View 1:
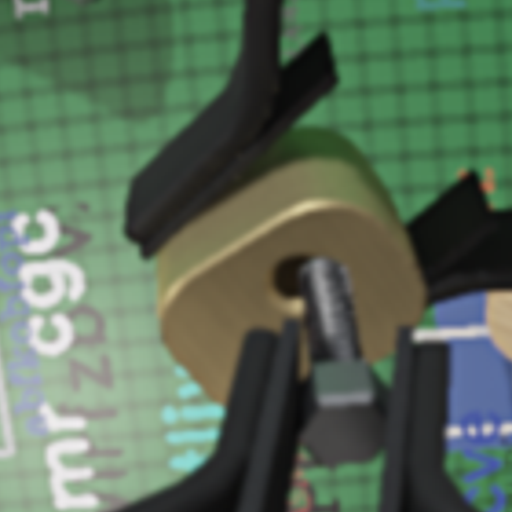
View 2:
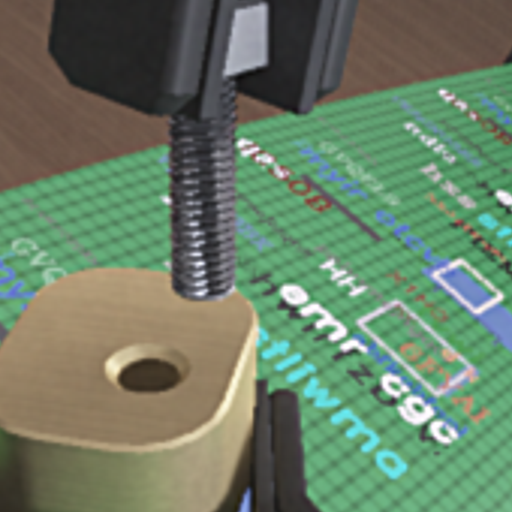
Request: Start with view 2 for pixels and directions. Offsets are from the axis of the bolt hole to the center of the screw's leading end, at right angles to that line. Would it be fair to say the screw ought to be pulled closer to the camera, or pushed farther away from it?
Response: pushed

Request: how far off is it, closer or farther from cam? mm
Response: closer, 6.6 mm

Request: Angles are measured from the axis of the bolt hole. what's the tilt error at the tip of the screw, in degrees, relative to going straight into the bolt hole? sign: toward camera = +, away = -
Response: +4°

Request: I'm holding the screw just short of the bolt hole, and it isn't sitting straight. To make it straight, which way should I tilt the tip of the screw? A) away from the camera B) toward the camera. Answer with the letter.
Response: A

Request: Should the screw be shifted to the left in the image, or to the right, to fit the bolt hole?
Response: It should be shifted to the left.

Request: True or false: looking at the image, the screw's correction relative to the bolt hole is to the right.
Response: False
